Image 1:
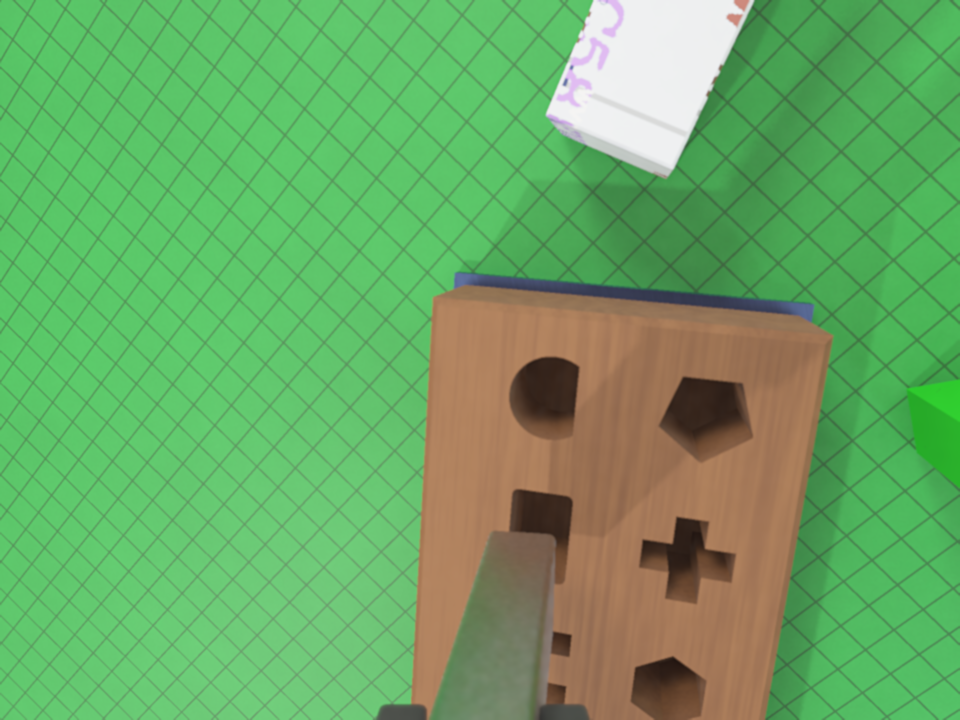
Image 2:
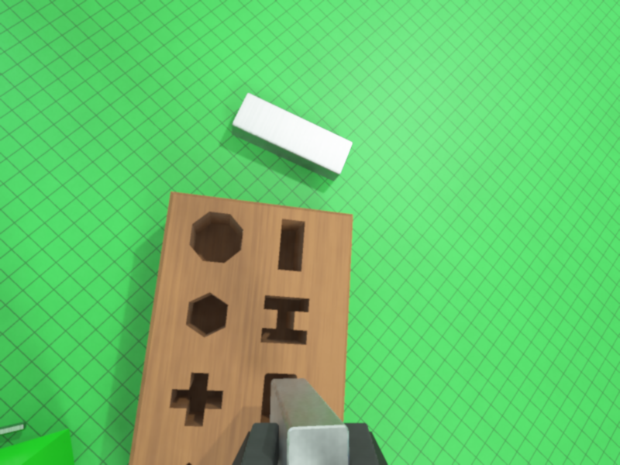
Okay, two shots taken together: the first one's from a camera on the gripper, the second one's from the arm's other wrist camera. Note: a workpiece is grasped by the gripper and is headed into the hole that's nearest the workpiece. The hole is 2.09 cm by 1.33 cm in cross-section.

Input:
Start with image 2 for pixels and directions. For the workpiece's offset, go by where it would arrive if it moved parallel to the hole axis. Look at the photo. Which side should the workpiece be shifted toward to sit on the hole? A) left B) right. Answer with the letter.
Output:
A
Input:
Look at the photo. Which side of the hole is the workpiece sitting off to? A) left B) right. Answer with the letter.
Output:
B
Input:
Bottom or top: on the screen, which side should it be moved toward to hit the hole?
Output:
bottom
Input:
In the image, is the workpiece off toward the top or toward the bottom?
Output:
Top
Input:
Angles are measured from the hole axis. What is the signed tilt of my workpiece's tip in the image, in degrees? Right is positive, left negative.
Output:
3°
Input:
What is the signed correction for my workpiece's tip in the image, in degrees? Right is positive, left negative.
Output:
-3°
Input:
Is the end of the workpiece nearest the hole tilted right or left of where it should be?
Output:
right
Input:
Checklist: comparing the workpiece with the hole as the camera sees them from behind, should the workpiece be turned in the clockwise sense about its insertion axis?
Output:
Yes
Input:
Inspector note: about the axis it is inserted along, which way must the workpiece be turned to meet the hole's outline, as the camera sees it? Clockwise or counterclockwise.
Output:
clockwise
